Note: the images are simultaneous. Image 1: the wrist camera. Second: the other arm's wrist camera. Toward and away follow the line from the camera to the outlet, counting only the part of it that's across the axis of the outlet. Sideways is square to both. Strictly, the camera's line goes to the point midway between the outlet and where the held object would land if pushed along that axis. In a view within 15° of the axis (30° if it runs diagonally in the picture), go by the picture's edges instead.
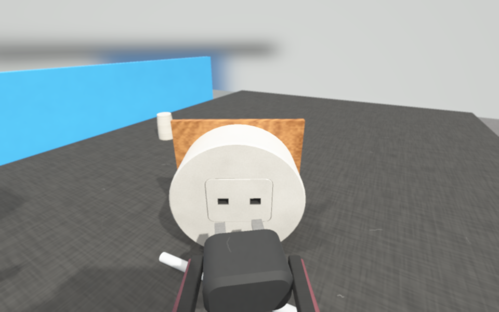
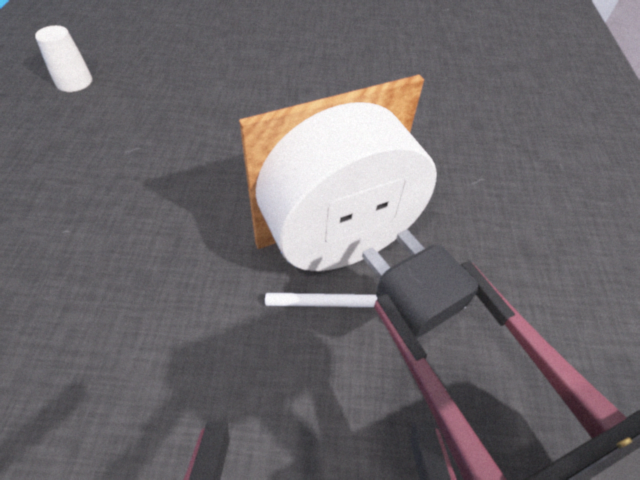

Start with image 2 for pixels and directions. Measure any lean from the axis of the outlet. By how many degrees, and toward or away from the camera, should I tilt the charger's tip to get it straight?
4 degrees, away from the camera.
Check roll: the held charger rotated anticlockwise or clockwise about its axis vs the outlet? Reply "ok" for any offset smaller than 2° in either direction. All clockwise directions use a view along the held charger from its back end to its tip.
ok
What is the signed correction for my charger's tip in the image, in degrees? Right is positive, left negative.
6°
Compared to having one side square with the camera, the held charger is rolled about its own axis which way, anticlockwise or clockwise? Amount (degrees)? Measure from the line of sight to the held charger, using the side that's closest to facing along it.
30° clockwise
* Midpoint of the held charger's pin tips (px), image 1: (238, 222)
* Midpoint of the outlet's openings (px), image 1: (239, 201)
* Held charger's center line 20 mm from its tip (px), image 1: (242, 248)
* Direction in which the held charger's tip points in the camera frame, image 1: [-0.13, -0.43, 0.89]
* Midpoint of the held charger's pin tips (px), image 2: (384, 241)
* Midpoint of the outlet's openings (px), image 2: (364, 212)
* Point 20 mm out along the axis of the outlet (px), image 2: (382, 239)
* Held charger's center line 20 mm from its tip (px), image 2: (408, 270)
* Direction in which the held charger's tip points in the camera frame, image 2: [-0.53, -0.70, 0.47]
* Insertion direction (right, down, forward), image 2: [-0.42, -0.74, 0.52]
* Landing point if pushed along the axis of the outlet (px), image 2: (364, 212)
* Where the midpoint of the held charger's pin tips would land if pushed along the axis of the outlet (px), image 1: (239, 201)
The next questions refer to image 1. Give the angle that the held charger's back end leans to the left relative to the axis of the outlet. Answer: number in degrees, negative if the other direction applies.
-8
